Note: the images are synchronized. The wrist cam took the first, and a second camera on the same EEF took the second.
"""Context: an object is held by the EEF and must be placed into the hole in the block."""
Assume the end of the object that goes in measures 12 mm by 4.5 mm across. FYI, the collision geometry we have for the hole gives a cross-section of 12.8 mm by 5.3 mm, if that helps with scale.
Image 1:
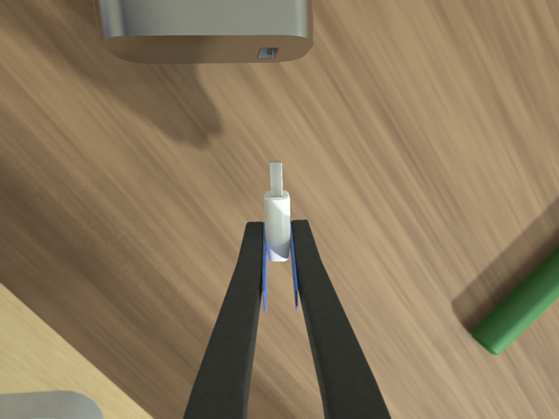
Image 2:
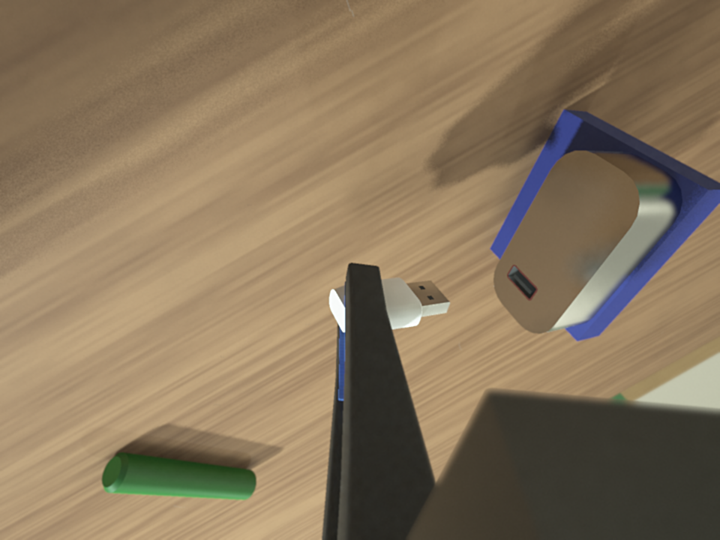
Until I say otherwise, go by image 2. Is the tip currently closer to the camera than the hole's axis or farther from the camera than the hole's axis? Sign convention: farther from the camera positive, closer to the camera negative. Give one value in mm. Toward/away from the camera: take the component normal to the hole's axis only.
1.2
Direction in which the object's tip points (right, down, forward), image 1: [-0.03, -0.97, -0.22]
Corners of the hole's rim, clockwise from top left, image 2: (514, 265), (536, 289), (529, 299), (507, 276)
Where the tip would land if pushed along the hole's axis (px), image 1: (270, 53)
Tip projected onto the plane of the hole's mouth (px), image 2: (519, 283)
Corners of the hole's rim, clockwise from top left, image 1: (261, 48), (277, 47), (273, 58), (258, 58)
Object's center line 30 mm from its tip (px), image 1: (277, 240)
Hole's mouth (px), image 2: (521, 282)
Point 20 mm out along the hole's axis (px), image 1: (270, 115)
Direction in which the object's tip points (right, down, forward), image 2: [0.90, -0.09, 0.42]
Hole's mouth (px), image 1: (267, 53)
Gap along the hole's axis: 36.0 mm
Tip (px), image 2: (438, 296)
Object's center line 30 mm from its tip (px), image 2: (356, 307)
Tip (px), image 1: (275, 161)
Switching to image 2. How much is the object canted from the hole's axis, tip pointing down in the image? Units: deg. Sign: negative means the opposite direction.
0
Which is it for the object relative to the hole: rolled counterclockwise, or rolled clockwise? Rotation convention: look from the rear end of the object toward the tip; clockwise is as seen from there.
Counterclockwise
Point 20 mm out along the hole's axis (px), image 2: (478, 288)
